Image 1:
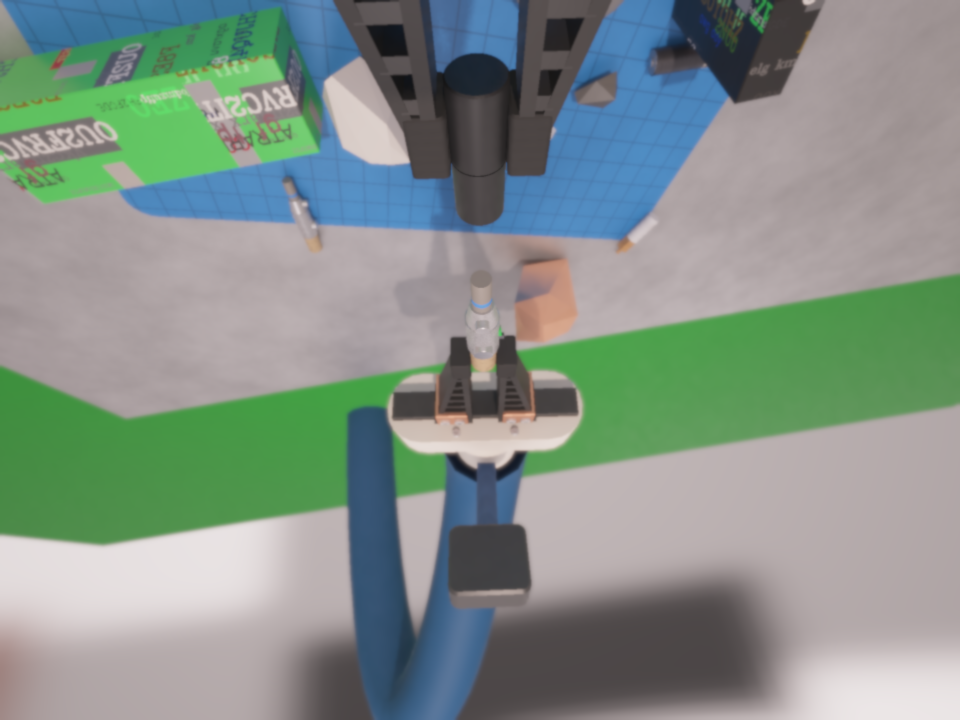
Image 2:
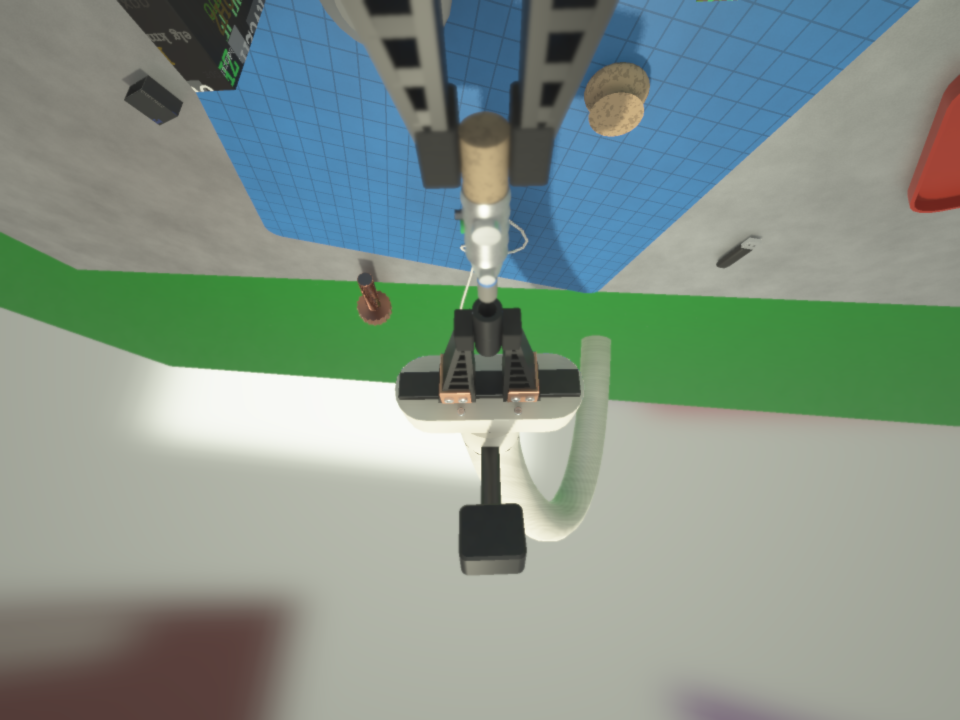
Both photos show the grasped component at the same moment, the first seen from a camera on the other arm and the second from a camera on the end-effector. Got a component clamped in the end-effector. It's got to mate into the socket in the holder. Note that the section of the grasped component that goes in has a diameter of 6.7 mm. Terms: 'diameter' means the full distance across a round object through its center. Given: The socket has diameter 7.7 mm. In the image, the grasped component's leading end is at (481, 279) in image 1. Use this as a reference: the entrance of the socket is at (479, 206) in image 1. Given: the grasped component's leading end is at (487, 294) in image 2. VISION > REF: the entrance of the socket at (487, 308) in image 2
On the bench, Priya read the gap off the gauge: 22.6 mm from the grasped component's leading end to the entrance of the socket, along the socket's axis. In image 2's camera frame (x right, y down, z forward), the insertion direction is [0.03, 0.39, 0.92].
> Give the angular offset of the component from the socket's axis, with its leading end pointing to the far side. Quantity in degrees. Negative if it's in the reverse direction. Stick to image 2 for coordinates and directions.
0

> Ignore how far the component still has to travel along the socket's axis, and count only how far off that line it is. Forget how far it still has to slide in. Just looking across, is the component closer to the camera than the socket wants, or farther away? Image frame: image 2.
closer

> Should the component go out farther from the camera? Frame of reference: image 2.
Yes

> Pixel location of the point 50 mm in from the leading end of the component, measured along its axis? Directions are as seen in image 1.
(483, 346)

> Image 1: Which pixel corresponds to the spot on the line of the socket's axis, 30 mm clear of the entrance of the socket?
(481, 272)

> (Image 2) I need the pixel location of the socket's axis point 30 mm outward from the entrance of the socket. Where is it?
(486, 264)

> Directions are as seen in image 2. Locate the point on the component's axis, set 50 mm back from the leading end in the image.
(485, 184)

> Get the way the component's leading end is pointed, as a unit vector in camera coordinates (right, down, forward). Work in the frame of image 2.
[0.03, 0.40, 0.92]

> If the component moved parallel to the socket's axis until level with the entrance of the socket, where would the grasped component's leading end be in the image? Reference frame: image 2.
(488, 325)

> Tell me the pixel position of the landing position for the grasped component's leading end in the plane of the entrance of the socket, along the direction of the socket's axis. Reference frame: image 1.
(479, 229)
